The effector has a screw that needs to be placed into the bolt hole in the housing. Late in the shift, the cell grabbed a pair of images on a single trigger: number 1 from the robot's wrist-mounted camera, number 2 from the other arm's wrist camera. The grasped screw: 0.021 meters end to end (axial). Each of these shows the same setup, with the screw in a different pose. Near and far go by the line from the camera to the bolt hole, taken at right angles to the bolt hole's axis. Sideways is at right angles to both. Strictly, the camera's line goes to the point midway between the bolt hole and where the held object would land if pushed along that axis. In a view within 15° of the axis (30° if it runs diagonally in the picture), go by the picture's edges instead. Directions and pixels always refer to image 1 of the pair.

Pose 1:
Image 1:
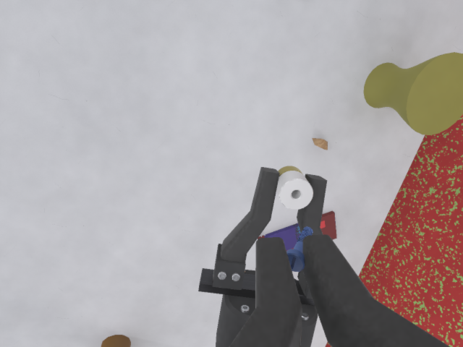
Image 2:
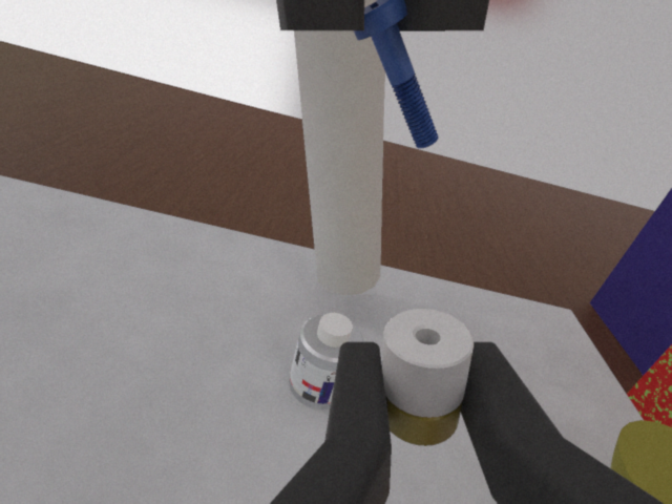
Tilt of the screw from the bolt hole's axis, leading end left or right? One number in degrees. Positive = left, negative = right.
-25.6
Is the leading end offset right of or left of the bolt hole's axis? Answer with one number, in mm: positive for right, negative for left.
-2.4
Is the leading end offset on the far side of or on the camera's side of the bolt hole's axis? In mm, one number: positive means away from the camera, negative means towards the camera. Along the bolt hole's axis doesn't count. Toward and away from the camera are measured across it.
-2.9

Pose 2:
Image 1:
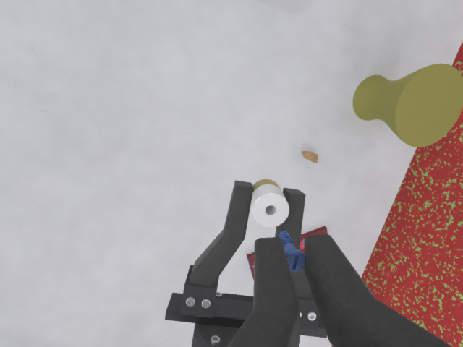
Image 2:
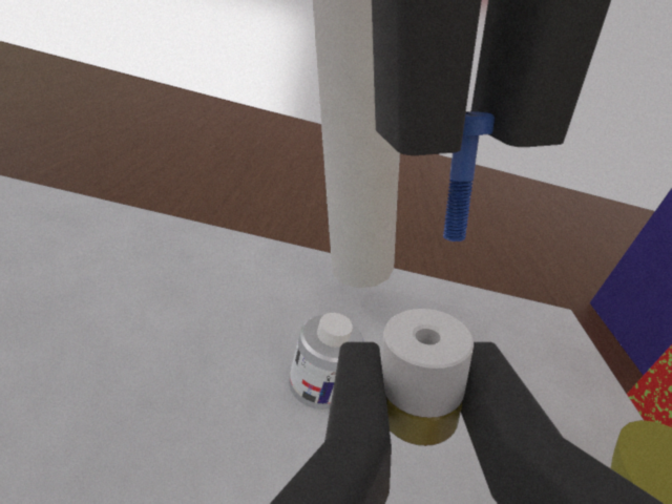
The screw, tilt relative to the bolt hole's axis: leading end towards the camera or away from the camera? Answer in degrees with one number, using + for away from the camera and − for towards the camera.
2.7
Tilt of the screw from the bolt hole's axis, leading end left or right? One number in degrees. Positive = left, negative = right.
1.5
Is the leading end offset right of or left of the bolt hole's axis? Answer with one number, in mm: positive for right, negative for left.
2.0
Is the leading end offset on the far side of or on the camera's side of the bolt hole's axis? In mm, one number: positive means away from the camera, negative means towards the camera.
1.5

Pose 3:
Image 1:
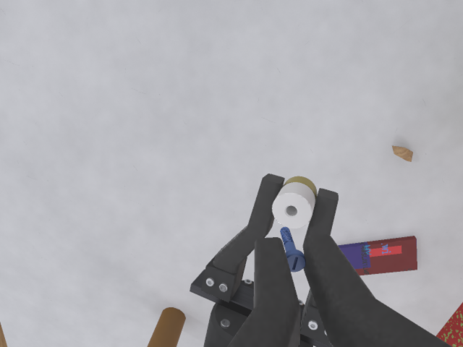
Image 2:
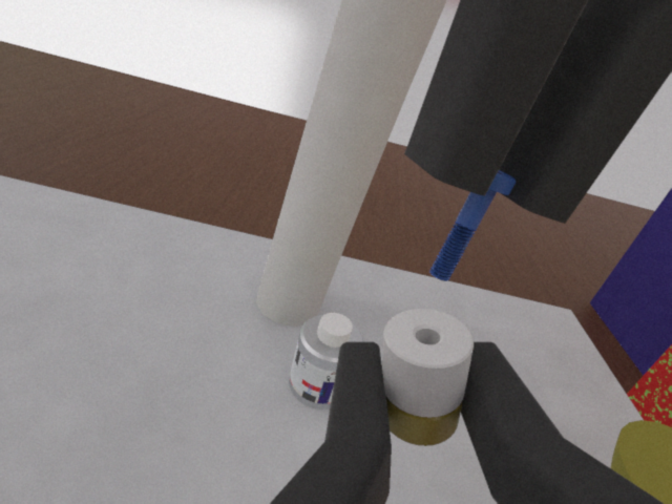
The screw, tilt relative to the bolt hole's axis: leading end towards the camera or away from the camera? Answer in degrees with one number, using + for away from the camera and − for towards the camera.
6.9
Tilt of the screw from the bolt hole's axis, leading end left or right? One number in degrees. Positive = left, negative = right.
20.1
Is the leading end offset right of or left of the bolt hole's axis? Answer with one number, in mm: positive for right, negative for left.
0.5
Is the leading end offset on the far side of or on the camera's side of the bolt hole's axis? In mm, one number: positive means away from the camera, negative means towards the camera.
1.3

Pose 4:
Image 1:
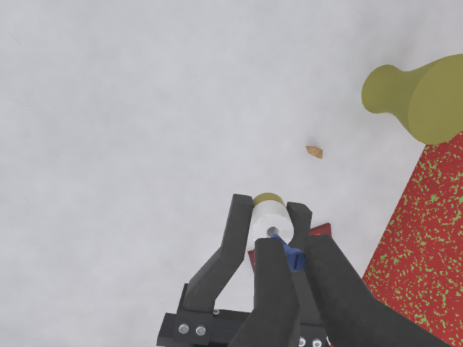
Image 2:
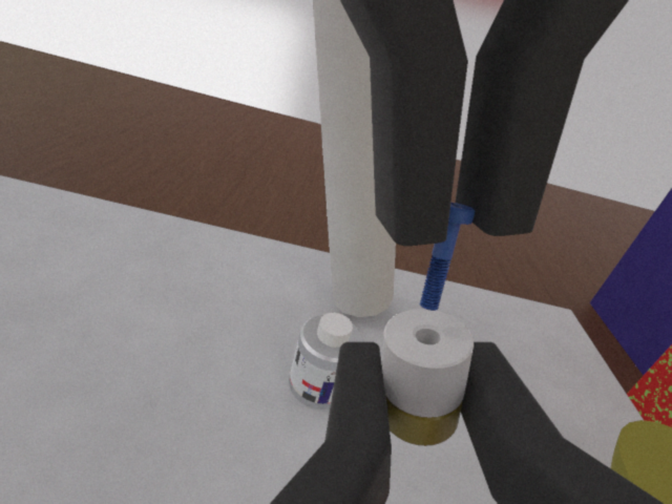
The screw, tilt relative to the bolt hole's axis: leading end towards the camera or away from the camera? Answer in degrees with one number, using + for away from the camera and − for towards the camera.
6.7
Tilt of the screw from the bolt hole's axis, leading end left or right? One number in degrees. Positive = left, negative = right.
13.9
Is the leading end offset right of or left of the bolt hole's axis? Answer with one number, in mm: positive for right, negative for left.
0.3
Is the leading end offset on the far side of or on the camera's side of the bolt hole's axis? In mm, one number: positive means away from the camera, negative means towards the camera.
-1.3
